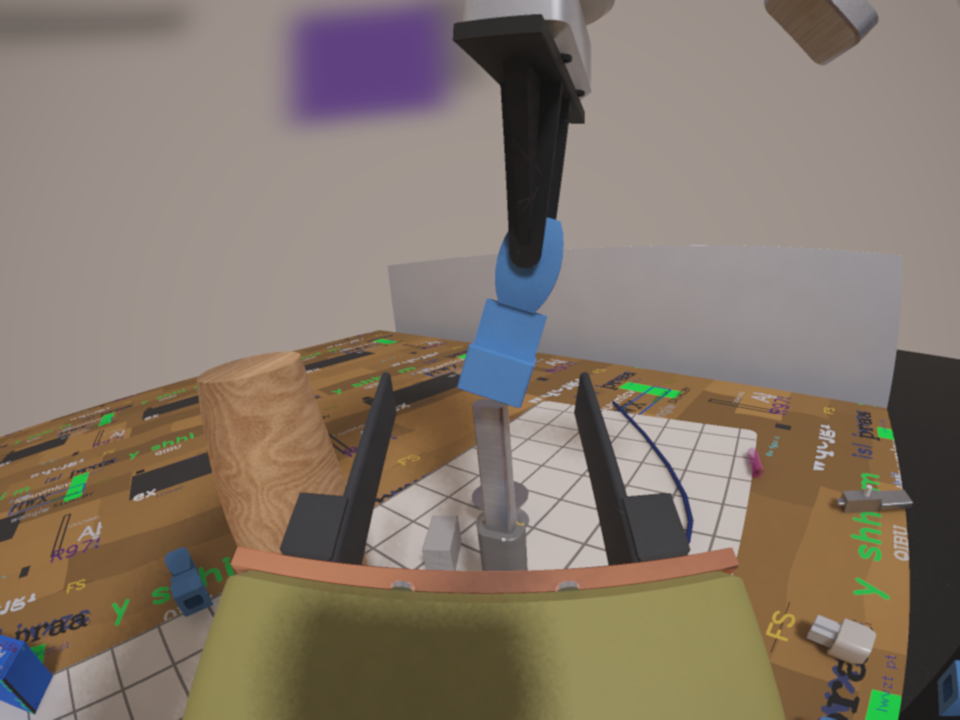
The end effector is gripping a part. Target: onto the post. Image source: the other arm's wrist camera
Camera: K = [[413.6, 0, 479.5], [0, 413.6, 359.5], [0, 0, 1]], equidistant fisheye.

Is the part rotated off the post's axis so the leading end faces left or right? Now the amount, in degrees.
Left, 21.1°
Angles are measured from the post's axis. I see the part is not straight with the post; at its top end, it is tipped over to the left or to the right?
It is tipped to the right.
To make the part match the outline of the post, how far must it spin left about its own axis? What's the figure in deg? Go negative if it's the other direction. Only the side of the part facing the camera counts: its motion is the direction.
15.2
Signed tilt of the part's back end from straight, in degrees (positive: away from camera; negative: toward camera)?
+1.8°
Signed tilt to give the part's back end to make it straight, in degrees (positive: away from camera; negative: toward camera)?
-1.8°
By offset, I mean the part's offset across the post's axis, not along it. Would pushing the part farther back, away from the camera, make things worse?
No
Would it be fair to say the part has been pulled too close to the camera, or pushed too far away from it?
pulled
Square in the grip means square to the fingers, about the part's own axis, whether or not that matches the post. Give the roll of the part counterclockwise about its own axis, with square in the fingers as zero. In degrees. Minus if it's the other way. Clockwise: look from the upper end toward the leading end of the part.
6.6
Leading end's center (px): (492, 392)
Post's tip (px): (489, 403)
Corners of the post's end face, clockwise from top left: (470, 405), (478, 398), (509, 401), (501, 408)
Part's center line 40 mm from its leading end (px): (525, 281)
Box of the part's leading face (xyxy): [456, 377, 524, 409]
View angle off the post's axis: 69.3°
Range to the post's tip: 15.0 cm
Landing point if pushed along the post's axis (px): (493, 407)
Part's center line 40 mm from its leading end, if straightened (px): (481, 277)
